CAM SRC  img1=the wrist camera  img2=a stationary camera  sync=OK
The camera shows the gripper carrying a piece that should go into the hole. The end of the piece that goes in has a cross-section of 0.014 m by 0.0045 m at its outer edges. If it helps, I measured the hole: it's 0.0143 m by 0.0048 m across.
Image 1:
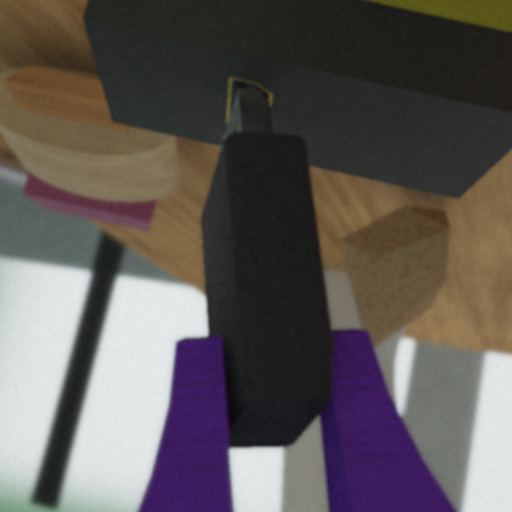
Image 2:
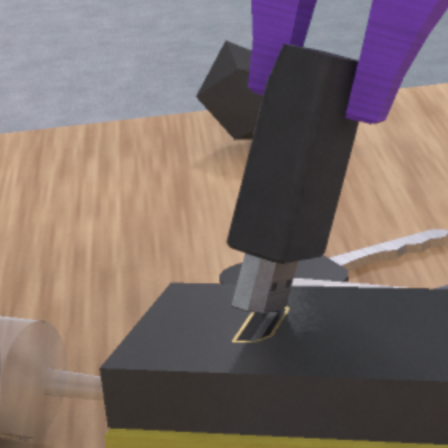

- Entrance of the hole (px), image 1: x=248, y=105
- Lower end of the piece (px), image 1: x=244, y=122
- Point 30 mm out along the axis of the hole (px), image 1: x=197, y=326
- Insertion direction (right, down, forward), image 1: [0.21, -0.95, 0.23]
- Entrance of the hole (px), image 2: x=263, y=321
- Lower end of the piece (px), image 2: x=261, y=307
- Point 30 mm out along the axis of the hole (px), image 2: x=245, y=139
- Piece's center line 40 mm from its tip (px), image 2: x=325, y=57
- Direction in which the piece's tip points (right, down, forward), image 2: [-0.25, 0.96, 0.11]
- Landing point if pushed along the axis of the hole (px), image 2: x=263, y=321
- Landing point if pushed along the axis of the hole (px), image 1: x=248, y=105
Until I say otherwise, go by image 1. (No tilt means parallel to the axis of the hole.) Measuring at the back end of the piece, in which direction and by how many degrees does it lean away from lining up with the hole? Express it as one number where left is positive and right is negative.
-15°
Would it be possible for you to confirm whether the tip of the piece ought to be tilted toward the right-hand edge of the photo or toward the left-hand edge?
It ought to be tilted toward the right-hand edge.
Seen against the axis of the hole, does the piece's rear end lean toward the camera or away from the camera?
Toward
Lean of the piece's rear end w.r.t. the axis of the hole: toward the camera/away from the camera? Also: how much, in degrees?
Toward, 18°
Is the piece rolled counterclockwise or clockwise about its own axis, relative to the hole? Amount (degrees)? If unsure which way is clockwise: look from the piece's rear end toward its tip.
Clockwise, 8°
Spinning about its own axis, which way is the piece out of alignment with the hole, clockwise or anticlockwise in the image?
It's out clockwise.
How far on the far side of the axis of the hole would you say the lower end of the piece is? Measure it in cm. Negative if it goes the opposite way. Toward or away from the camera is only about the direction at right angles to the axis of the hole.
0.00
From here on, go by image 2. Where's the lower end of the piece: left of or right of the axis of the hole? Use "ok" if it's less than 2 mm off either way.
ok
